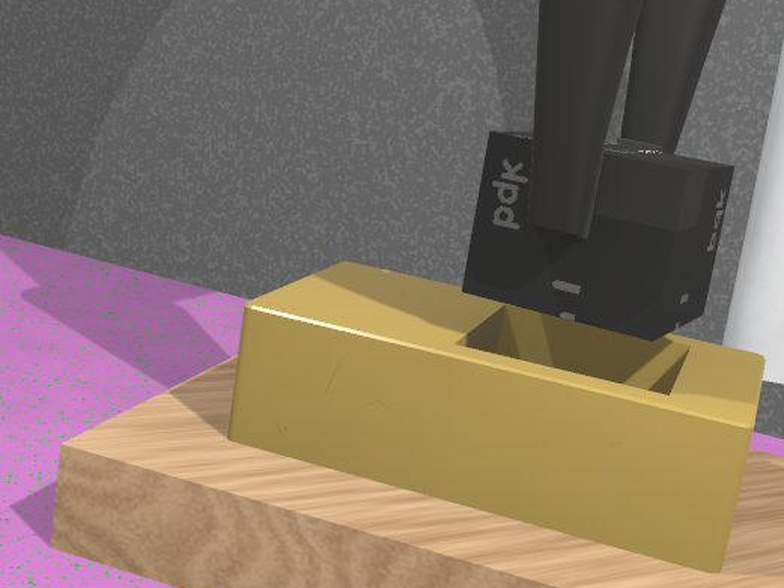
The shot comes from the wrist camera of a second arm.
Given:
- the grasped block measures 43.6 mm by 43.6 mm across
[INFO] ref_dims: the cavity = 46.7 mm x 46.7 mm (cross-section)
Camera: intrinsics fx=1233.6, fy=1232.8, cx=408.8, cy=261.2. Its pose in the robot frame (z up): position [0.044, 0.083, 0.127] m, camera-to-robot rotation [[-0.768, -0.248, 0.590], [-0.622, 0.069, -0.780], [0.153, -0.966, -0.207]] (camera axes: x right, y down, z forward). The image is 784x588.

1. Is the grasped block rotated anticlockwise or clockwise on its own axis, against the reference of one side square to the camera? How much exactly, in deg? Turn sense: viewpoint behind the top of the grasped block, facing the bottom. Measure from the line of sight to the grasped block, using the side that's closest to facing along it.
Clockwise, 17 degrees

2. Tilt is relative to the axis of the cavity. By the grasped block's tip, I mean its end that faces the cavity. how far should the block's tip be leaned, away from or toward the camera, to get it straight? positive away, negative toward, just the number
+2°

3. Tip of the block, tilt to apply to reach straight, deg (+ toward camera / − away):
-2°

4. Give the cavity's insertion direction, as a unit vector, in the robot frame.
[0.00, 0.00, -1.00]

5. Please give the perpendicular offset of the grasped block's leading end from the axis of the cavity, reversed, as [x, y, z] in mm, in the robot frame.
[0.0, 0.0, 0.0]

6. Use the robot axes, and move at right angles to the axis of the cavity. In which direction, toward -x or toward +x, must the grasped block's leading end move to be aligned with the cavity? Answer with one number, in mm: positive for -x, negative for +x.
0.0

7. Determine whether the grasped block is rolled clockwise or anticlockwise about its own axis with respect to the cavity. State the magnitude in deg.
Clockwise, 9 degrees

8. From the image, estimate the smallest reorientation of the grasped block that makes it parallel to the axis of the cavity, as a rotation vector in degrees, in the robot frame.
[-2, -1, 0]
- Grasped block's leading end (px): (586, 304)
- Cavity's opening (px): (579, 345)
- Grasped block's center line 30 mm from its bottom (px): (611, 174)
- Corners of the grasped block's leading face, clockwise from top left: (461, 292), (532, 273), (703, 315), (653, 341)
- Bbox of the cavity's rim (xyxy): [453, 304, 691, 395]
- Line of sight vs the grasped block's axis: 79 degrees
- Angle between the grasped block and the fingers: 2 degrees
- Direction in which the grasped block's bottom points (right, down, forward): [-0.16, 0.97, 0.18]

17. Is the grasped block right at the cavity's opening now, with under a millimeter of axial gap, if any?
No
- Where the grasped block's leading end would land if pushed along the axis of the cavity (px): (578, 345)
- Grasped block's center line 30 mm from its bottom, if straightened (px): (611, 174)
